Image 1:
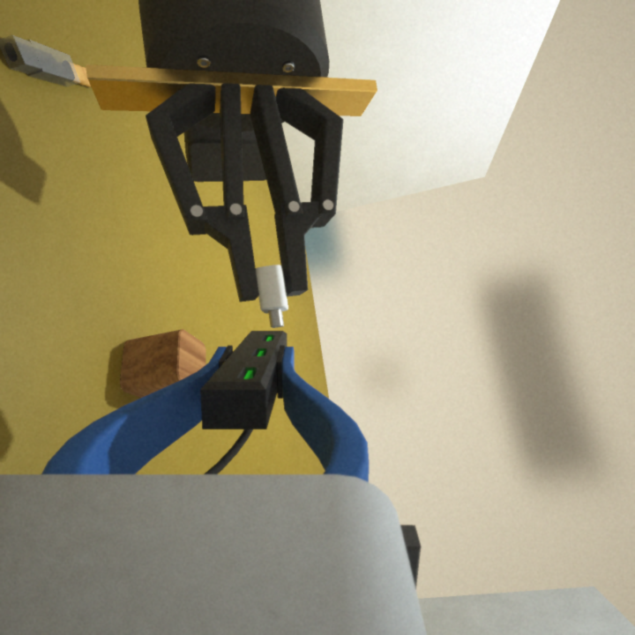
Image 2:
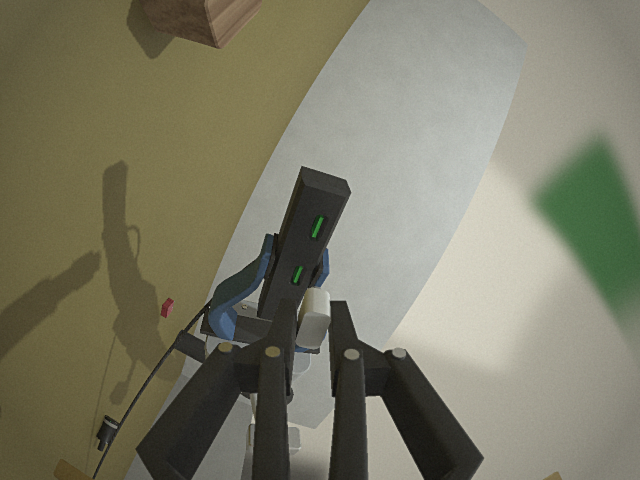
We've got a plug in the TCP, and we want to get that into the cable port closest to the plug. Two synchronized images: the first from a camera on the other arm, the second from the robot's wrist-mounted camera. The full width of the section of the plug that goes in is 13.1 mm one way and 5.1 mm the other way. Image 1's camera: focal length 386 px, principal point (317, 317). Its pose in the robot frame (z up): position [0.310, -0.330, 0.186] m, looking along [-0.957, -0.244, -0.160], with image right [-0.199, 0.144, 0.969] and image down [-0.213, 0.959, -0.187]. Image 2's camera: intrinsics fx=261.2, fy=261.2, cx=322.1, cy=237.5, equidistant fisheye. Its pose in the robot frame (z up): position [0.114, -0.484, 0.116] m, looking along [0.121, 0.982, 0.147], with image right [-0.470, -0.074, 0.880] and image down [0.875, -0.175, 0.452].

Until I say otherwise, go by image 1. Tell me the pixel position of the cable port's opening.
(260, 352)
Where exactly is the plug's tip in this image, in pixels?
(277, 326)
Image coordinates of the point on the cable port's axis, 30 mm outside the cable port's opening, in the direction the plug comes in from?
(258, 283)
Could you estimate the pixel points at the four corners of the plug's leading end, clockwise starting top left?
(270, 327), (282, 325), (284, 326), (272, 328)
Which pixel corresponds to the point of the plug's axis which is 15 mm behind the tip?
(272, 292)
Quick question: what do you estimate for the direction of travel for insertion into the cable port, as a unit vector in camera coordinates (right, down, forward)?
[0.00, 0.99, 0.16]
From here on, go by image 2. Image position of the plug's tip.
(313, 297)
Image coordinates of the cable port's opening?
(298, 276)
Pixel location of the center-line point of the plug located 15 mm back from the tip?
(312, 316)
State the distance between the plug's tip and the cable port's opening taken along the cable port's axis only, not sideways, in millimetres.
11
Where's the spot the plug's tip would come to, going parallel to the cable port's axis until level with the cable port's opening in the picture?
(312, 281)
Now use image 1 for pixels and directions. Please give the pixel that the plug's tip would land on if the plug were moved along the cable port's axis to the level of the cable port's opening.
(277, 352)
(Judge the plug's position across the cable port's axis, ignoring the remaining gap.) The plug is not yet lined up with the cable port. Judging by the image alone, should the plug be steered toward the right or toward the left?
Toward the left
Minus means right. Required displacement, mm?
8 mm
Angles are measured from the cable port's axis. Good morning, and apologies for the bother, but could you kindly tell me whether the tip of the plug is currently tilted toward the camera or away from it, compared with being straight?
Toward
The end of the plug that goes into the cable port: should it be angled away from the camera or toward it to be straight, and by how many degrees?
Away from the camera, 13°
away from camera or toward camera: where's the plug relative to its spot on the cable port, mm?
toward camera, 2 mm
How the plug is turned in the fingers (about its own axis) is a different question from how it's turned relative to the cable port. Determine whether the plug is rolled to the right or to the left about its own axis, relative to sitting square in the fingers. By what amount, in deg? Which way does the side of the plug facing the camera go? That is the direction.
14 degrees left
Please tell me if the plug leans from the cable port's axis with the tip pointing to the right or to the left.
Right
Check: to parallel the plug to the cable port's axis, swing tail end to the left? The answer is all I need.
No
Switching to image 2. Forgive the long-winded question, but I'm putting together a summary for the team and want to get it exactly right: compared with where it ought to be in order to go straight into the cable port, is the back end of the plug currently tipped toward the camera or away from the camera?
Toward
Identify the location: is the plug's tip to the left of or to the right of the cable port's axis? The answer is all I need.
Right
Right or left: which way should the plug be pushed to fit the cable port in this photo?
It should be pushed to the left.
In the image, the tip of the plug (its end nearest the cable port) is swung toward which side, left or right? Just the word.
right
